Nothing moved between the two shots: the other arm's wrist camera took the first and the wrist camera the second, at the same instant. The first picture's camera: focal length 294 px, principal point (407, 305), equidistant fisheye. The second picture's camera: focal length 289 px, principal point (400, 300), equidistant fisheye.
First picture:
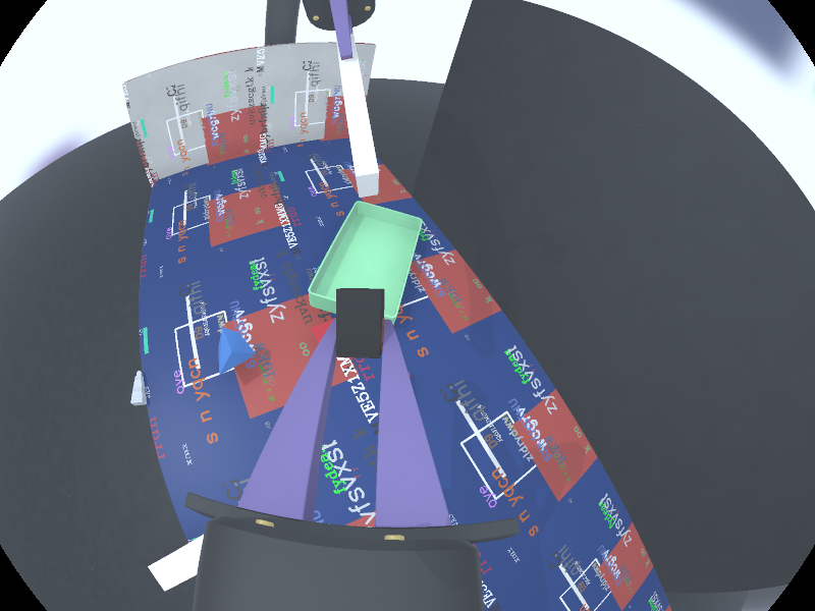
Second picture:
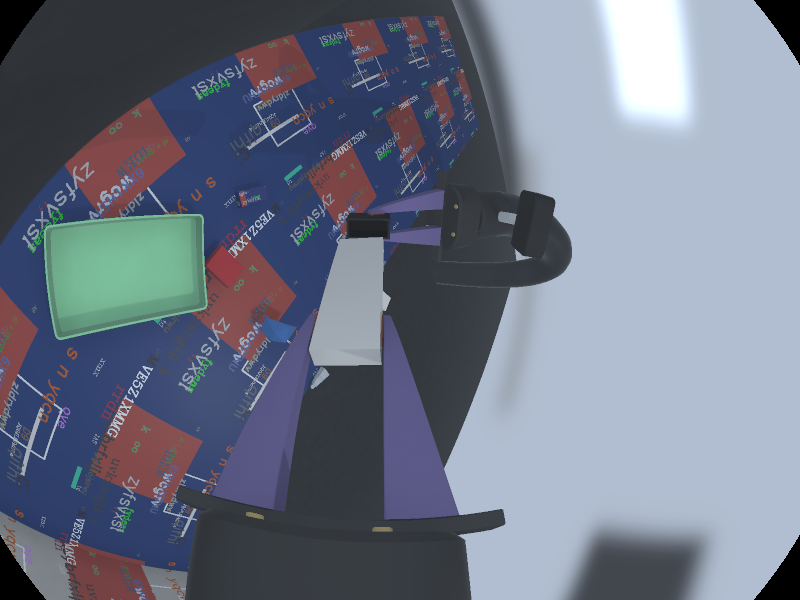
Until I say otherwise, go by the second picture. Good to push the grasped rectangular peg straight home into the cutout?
No. Tilt the grasped rectangular peg's tail end 12° toward the top of the picture, pivoting on its tip. Roll it 4° clockwise, as seen from its tail end. Move the grasped rectangular peg 2.3 mm right. Then guide it straight in.

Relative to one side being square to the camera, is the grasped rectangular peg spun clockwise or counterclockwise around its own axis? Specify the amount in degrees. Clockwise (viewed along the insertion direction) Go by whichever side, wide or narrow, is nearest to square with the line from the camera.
Counterclockwise, 13°

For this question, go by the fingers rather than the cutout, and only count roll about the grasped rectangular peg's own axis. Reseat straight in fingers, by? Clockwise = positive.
+4°

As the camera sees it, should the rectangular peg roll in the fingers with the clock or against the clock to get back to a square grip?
with the clock
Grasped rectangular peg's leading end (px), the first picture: (368, 186)
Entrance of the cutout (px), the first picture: (363, 288)
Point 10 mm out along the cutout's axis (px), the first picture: (364, 269)
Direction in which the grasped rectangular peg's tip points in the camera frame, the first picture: [0.18, 0.98, 0.05]
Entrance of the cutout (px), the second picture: (368, 228)
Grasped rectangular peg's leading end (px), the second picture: (361, 244)
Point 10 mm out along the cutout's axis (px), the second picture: (367, 231)
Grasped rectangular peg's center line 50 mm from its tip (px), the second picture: (355, 282)
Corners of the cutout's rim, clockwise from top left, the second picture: (348, 220), (388, 220), (387, 237), (348, 236)
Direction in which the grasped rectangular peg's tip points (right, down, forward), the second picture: [-0.03, -0.63, 0.78]
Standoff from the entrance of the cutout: 55.8 mm
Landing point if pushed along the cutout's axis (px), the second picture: (365, 228)
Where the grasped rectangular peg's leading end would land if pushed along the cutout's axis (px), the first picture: (364, 288)
